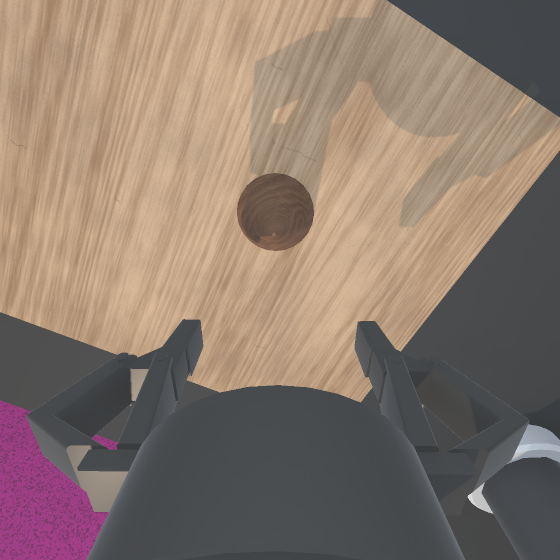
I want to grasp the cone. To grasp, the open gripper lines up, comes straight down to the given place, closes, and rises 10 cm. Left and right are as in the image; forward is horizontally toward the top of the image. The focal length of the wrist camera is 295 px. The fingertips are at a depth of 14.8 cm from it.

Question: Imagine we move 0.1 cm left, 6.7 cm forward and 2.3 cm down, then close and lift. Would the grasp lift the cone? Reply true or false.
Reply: false
